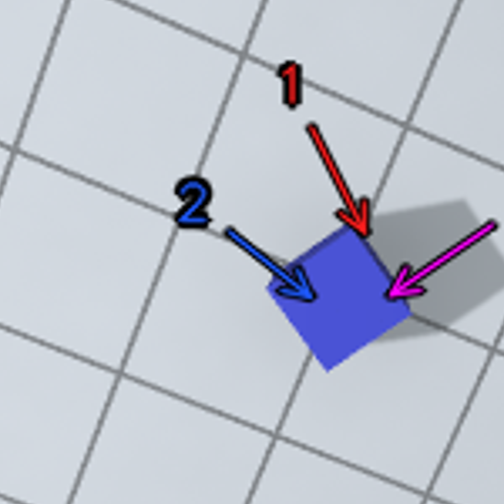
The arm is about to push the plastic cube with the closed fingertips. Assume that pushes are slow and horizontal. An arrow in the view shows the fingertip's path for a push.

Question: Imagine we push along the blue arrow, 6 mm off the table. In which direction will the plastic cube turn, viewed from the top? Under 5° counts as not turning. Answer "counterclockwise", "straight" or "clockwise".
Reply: counterclockwise
